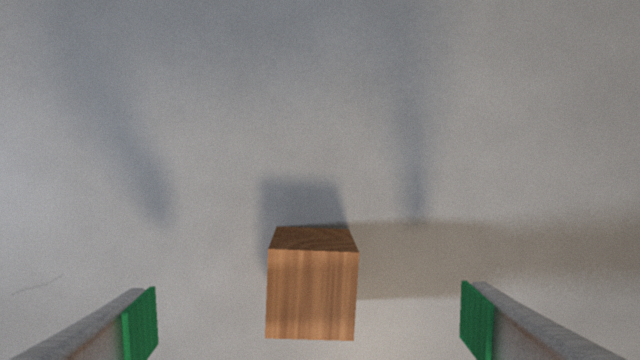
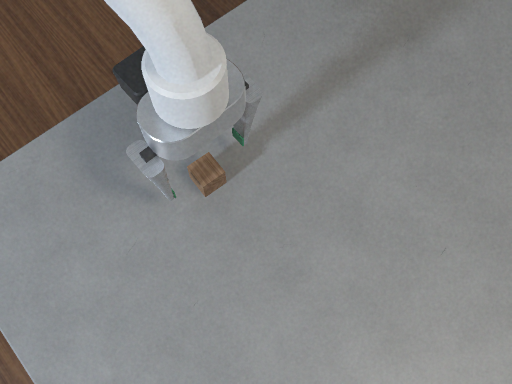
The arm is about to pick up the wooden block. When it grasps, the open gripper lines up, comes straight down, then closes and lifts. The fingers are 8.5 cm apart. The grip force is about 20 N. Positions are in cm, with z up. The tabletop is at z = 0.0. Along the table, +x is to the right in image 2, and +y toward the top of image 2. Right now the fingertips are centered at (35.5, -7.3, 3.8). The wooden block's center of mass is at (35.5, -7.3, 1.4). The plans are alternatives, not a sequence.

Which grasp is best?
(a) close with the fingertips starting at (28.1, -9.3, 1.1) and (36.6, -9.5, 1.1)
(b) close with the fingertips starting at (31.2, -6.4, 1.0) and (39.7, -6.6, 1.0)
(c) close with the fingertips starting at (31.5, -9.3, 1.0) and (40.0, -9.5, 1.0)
(b)

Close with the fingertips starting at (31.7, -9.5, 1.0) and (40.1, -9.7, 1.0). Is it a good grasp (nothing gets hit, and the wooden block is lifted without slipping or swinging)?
No.

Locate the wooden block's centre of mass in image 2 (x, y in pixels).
(207, 174)

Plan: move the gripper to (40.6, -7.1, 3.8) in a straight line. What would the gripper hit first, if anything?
Nothing

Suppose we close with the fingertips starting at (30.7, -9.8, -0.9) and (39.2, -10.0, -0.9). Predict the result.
A finger hits the table on the way in.

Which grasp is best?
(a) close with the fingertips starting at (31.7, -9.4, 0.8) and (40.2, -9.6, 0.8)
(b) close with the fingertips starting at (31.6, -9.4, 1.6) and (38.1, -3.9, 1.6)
(b)

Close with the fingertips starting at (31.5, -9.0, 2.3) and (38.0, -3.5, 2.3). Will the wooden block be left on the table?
No

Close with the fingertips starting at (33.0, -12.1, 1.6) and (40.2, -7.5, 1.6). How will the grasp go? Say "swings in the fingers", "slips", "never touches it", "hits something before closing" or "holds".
never touches it

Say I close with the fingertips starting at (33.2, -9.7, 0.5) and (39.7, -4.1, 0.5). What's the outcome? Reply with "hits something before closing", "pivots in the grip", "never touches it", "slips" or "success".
success

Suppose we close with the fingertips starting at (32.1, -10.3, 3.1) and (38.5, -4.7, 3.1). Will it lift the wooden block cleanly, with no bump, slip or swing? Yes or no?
No

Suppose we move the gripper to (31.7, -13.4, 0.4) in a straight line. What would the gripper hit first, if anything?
The wooden block

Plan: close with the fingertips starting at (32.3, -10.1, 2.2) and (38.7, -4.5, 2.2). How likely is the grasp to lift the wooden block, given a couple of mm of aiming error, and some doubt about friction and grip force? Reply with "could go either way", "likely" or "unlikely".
likely
